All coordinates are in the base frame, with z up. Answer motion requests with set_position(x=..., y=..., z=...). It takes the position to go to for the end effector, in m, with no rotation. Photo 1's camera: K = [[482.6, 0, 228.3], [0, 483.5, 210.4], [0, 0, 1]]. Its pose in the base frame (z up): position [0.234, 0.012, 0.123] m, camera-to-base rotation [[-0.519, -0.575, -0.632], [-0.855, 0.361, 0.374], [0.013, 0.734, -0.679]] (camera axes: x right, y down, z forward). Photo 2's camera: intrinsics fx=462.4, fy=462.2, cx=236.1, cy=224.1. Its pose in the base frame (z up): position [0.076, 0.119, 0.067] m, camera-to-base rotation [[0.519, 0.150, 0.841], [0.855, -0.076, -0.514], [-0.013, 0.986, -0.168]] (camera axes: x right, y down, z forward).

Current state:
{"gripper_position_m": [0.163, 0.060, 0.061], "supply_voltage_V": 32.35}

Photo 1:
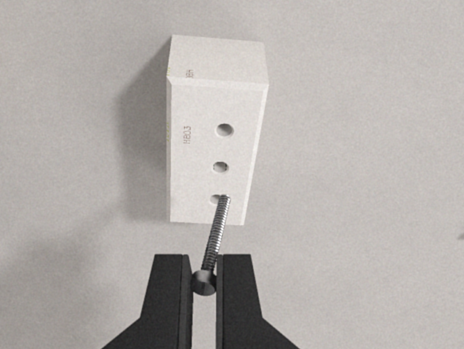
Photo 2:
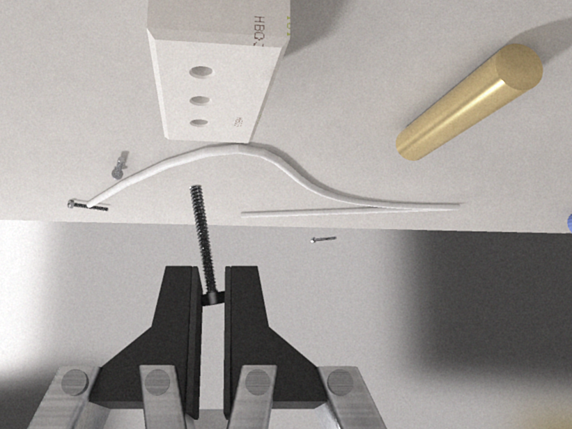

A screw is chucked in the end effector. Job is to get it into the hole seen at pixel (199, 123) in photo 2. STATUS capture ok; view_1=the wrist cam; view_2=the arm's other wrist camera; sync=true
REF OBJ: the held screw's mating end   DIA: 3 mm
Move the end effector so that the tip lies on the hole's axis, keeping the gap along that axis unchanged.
set_position(x=0.169, y=0.057, z=0.061)

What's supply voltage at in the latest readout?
32.35 V

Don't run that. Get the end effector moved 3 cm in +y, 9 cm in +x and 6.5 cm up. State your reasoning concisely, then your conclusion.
Now at [0.163, 0.060, 0.061]
Move by [0.090, 0.030, 0.065]
x: 0.163 + 0.090 = 0.253
y: 0.060 + 0.030 = 0.090
z: 0.061 + 0.065 = 0.126
=> set_position(x=0.253, y=0.090, z=0.126)
